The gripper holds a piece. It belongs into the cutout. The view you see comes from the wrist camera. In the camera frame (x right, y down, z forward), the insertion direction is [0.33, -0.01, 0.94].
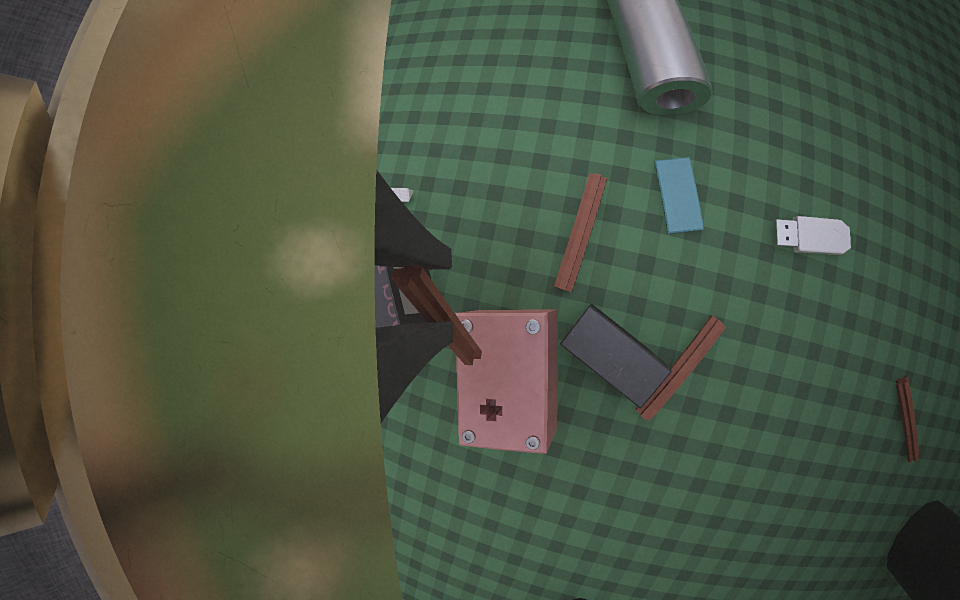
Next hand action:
Swing the piece's back end 31 degrees toward the bottom of the picture, pivoting on its tip. Move the piece 4 mm to the right and 26 mm toward the bottom of the picture. Then guide it straight in.
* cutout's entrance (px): (490, 410)
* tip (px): (470, 354)
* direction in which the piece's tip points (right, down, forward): [0.29, 0.51, 0.81]
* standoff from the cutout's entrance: 14 mm
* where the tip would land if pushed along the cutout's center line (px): (482, 349)
